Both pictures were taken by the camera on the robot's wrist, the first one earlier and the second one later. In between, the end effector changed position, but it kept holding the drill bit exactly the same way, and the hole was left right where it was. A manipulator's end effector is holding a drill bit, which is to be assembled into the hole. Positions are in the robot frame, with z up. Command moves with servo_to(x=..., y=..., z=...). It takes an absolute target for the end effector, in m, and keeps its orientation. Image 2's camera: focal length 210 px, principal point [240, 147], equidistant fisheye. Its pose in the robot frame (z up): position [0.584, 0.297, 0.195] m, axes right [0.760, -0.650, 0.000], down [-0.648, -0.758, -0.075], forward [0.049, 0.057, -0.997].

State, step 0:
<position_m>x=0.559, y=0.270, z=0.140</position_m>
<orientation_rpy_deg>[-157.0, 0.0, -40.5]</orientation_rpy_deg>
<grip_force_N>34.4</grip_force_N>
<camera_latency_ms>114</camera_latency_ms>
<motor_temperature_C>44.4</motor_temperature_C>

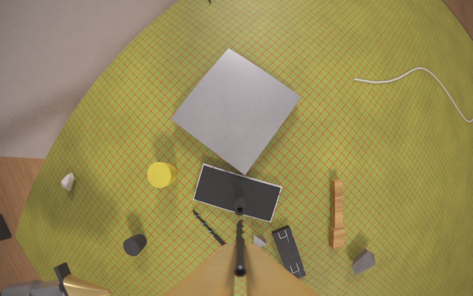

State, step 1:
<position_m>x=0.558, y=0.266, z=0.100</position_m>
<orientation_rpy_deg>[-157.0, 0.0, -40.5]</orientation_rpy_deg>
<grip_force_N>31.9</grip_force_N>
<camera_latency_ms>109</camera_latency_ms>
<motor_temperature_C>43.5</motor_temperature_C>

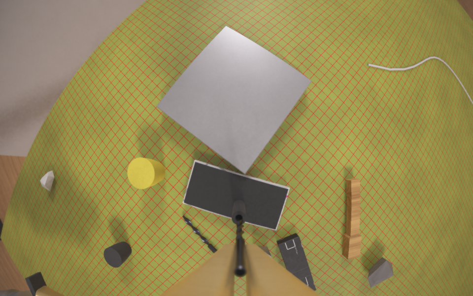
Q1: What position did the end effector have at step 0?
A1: x=0.559, y=0.270, z=0.140
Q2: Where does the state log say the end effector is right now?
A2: x=0.558, y=0.266, z=0.100
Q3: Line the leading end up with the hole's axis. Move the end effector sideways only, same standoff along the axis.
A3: servo_to(x=0.559, y=0.268, z=0.100)
